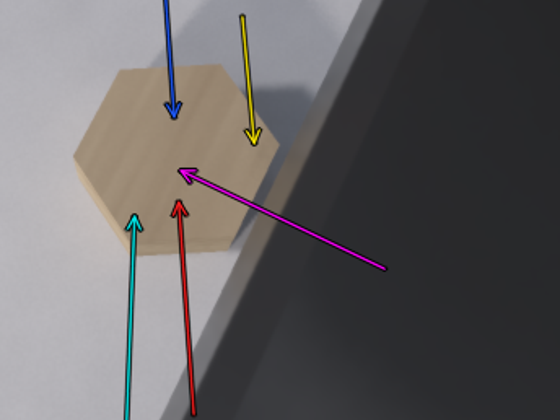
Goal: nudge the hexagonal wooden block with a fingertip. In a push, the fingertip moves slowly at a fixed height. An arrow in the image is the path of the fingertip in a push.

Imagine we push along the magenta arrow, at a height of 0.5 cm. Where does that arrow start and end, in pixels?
From (385, 269) to (181, 170)

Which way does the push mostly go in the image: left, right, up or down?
left

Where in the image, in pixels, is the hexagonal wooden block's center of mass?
(174, 162)

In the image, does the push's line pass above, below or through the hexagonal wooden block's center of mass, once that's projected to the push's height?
Through it

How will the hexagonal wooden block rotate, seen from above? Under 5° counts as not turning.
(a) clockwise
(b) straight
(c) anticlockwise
b
